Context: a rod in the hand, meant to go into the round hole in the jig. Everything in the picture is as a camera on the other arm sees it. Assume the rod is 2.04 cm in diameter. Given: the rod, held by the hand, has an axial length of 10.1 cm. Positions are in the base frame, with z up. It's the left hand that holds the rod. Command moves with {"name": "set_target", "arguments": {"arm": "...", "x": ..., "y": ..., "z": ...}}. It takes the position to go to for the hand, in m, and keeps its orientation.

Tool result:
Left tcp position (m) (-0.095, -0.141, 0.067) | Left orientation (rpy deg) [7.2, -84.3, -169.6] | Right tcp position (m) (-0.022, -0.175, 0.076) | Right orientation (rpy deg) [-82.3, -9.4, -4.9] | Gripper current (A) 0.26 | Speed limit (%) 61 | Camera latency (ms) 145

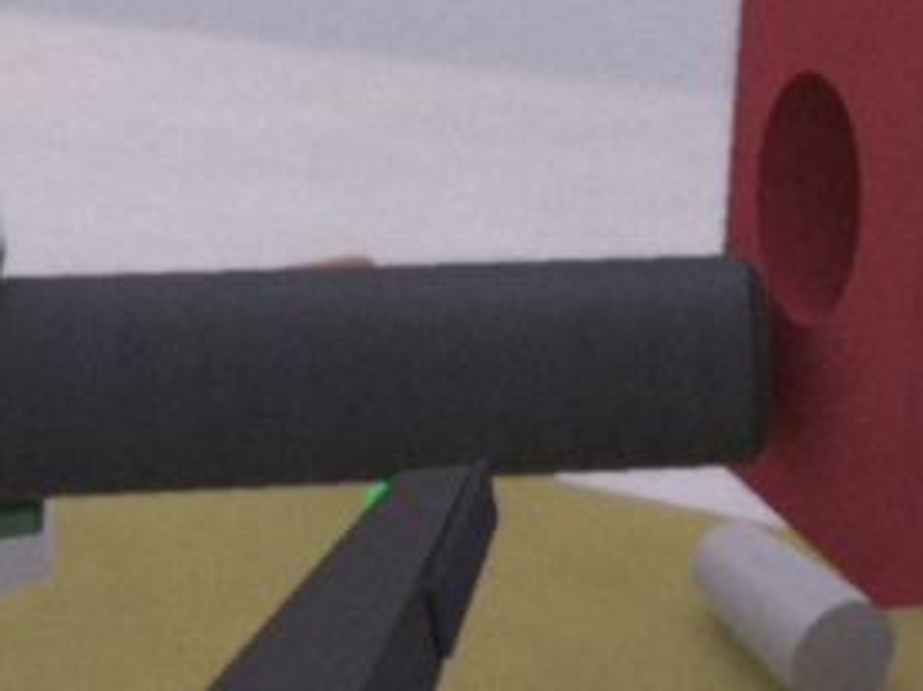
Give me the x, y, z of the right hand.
(-0.022, -0.175, 0.076)
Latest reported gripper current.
0.26 A
